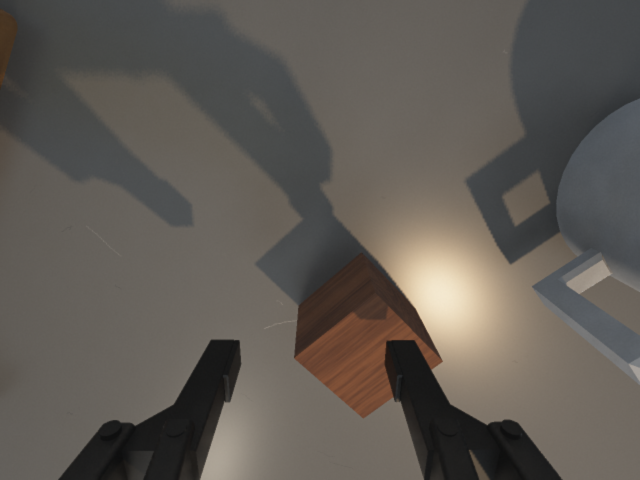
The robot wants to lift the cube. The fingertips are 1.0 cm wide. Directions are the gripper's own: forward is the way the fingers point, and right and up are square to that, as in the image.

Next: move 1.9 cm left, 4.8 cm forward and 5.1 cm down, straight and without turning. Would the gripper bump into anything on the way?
Yes

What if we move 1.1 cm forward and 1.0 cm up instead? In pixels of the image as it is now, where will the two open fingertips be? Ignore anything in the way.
(244, 310) and (381, 311)

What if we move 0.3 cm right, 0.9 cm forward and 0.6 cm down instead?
(255, 351) and (388, 352)

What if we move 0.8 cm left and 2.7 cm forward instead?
(233, 311) and (354, 311)
